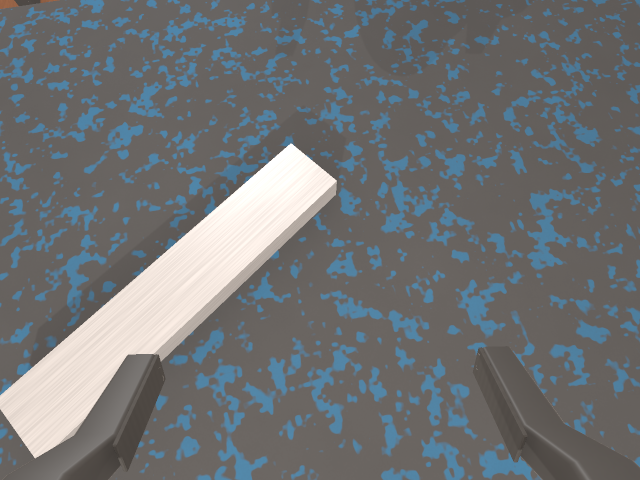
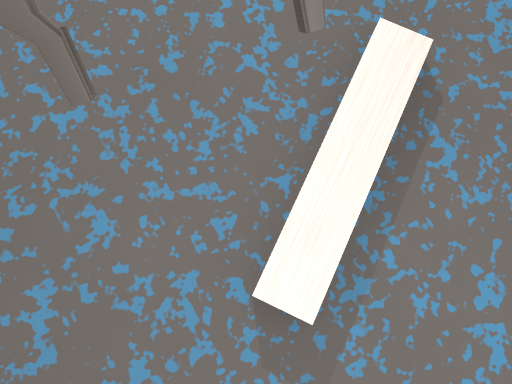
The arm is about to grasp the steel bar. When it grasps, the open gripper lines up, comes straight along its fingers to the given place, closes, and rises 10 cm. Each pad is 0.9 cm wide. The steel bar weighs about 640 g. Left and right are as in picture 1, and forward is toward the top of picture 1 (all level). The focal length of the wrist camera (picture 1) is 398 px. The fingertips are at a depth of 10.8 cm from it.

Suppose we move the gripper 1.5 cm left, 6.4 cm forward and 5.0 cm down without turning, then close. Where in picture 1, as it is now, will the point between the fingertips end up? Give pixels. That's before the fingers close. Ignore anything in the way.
(286, 222)

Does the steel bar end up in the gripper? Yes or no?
No
